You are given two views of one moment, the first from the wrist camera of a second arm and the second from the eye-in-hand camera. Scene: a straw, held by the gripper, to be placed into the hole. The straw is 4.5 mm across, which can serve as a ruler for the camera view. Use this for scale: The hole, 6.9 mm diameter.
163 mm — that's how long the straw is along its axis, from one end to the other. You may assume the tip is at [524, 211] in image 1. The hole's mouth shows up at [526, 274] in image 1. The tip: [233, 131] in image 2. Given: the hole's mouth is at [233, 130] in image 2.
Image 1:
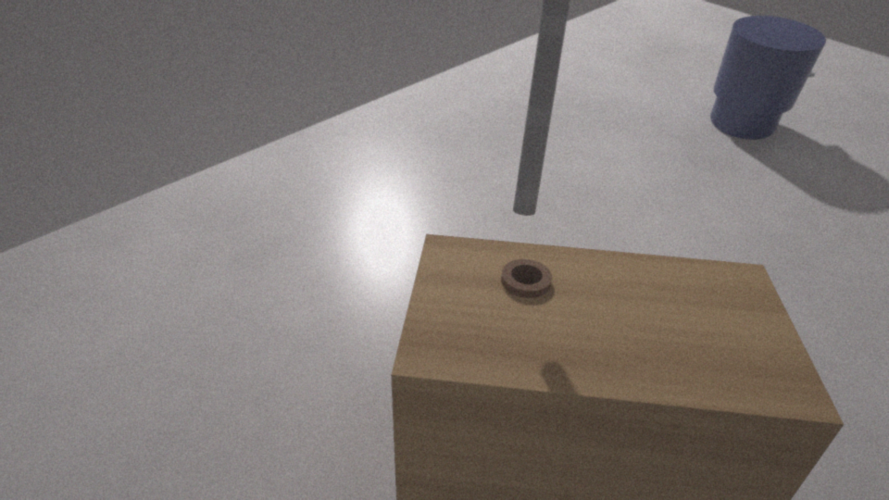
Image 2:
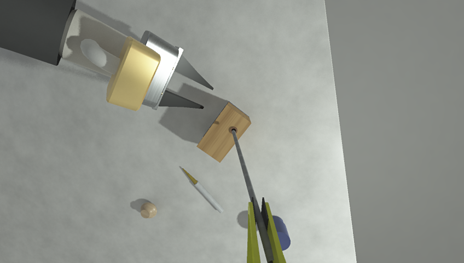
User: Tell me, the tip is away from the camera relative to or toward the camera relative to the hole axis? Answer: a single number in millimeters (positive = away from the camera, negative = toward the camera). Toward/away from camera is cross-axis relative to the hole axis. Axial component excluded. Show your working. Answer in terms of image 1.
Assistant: Image 1: tip at [524, 211], hole at [526, 274]
Image 2: tip at [233, 131], hole at [233, 130]
Let g be the gap along the axis, d the offset away from image 1's camera, and s the offset to the right in image 1
s ≈ -2.3 mm
In image 1 it looks 12.3 mm out along the axis: 0.78 g + 0.63 d + 0.01 s = 12.3
In image 2 it looks -0.2 mm across the axis (right is positive): 0.8 d - 0.59 s = -0.2
Solving: g = 17.4 mm, d = -1.9 mm
Answer: -1.9
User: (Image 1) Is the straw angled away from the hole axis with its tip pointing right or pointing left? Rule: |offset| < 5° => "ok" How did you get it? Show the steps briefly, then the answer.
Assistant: Tip at [524, 211]
30 mm back along its center line: [548, 53]
If it were straight, that would be at [543, 60]
The difference has a component of 3.7 px right
At about 5.9 px/mm, that's 3.7 / 5.9 = 0.6 mm
Its back end leans asin(0.6 / 30) = 1° that way, so its tip points left
Answer: ok
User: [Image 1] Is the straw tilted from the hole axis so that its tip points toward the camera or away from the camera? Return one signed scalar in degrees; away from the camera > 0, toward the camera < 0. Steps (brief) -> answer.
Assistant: If it were straight, the straw would be seen about 57° from end-on
It's seen about 69° from end-on
Its back end leans 69 - 57 = 12° away from the camera, so its tip points toward the camera
Answer: -12
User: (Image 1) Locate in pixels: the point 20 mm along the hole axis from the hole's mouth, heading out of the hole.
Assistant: [538, 195]
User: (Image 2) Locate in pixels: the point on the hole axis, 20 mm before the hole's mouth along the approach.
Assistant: [233, 134]
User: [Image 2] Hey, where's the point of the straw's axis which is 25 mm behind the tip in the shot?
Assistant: [235, 139]
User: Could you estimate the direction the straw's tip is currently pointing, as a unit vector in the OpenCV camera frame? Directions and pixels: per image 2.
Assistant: [-0.11, -0.39, 0.92]
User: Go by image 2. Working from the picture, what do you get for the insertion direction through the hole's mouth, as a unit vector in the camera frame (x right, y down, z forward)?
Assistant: [0.03, -0.25, 0.97]
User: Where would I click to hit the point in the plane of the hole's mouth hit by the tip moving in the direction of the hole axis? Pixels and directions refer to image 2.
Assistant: [233, 128]
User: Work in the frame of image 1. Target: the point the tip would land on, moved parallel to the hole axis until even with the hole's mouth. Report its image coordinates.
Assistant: [515, 278]
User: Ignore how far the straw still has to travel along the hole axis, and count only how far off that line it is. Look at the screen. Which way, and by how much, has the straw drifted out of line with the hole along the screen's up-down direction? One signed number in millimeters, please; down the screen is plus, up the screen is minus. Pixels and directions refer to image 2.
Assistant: -3.0 mm
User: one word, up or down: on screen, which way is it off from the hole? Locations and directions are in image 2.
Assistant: up
